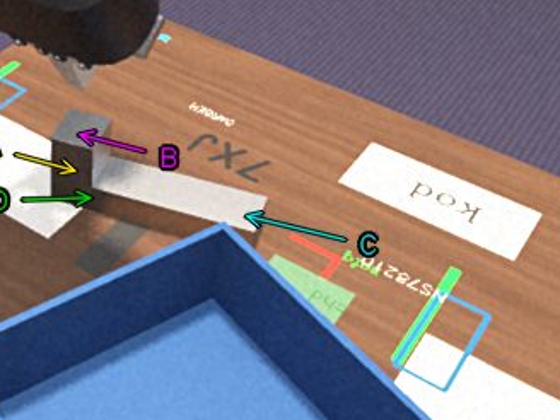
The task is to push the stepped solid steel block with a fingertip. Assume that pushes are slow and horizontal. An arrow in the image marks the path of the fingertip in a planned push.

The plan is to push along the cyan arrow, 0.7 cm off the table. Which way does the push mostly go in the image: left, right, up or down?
left

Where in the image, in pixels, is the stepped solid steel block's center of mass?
(137, 185)

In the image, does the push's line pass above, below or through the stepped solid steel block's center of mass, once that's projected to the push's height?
Through it

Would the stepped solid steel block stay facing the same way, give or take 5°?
Yes.
